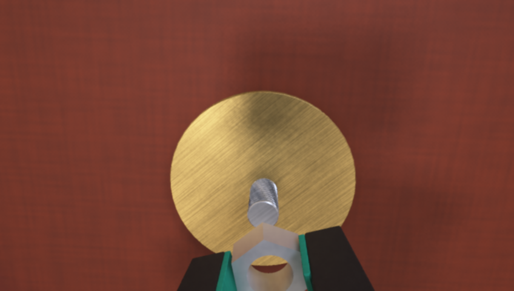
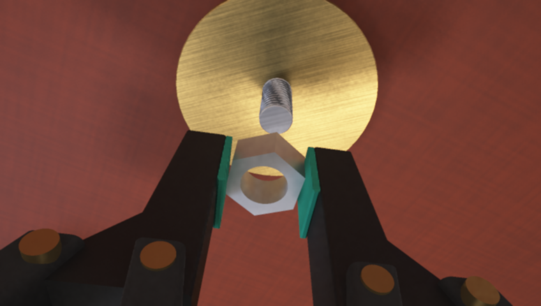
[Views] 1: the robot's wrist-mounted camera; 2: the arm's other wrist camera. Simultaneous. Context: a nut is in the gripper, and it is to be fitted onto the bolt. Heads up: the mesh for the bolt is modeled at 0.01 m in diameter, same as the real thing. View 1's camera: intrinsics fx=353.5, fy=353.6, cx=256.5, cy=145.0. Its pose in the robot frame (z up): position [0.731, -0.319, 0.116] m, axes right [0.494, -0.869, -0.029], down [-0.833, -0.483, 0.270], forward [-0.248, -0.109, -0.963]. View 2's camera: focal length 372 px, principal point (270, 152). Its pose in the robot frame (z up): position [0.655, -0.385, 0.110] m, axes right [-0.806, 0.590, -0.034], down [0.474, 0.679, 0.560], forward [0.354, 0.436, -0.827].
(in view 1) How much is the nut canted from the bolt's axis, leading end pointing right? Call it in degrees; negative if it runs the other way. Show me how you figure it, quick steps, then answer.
Leading end at (268, 254)
10 mm back along its center line: (270, 280)
If it were straight, that would be at (268, 280)
The difference has a component of 1.5 px right
At about 4.52 px/mm, that's 1.5 / 4.52 = 0.3 mm
Its rear end leans asin(0.3 / 10) = 2° that way, so its leading end points left
Final answer: -2
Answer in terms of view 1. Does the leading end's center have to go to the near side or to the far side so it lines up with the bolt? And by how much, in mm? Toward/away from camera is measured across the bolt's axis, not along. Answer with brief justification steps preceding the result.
View 1: leading end at (268, 254), bolt at (263, 215)
View 2: leading end at (266, 163), bolt at (275, 120)
Let g be the gap along the axis, d the offset away from view 1's camera, and s the offset to the right in view 1
s ≈ 1.7 mm
In view 1 it looks 9.4 mm out along the axis: 0.45 g + 0.89 d - 0.01 s = 9.4
In view 2 it looks 10.2 mm out along the axis: 0.49 g - 0.81 d - 0.33 s = 10.2
Solving: g = 21.5 mm, d = -0.3 mm
Final answer: Far side, 0.3 mm
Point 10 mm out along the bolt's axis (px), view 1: (262, 232)
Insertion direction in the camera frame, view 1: [0.03, -0.27, 0.96]
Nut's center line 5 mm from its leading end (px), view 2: (265, 176)
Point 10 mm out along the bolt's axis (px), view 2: (274, 139)
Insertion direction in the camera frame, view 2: [0.03, -0.56, 0.83]
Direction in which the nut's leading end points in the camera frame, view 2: [0.07, -0.55, 0.83]
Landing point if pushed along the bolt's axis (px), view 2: (270, 119)
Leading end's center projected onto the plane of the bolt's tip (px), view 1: (268, 214)
